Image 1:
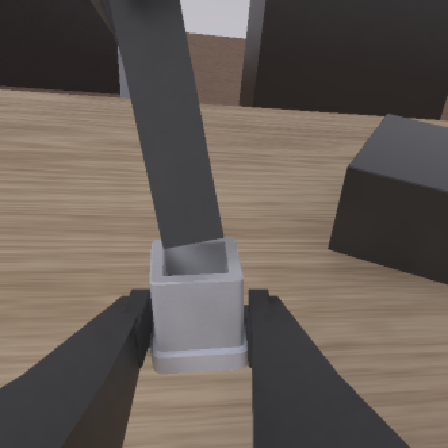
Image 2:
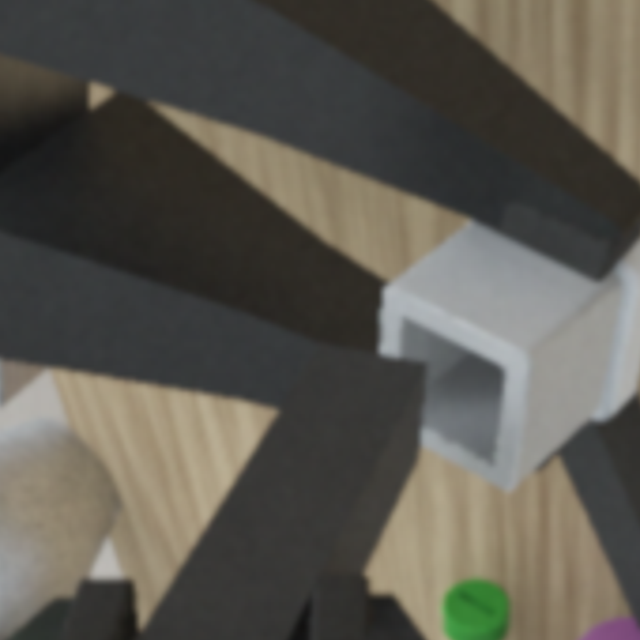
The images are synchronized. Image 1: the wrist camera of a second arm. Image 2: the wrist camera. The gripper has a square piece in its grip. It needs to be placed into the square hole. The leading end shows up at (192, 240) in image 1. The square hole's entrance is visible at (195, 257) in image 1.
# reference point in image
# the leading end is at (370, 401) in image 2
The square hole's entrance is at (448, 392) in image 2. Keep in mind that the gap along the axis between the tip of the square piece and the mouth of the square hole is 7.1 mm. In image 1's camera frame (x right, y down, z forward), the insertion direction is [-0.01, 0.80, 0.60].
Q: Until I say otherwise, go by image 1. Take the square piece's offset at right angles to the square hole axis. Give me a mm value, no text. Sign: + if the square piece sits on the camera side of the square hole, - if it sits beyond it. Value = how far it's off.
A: 5
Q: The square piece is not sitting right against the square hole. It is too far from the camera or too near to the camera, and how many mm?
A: Too near to the camera, by 5 mm.
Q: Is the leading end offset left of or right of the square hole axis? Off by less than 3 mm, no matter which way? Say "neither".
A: neither
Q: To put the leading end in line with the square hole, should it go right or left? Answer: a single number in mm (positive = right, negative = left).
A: 0
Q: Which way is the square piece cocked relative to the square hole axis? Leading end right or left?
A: Right
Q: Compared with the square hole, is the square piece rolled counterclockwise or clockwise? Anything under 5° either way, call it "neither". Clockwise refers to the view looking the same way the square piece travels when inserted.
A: neither
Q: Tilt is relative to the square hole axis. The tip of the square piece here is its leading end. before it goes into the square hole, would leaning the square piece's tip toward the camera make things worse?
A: yes
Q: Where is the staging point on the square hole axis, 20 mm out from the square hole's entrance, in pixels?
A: (190, 169)
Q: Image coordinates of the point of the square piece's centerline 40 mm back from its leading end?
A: (149, 26)
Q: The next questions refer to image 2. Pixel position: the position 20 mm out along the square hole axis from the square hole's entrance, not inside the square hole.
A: (334, 488)
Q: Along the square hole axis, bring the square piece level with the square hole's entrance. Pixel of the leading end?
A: (409, 369)
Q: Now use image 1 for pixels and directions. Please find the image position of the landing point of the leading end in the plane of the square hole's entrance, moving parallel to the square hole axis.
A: (194, 270)
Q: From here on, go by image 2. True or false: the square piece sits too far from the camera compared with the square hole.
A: True
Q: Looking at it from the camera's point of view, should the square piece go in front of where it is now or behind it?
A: front
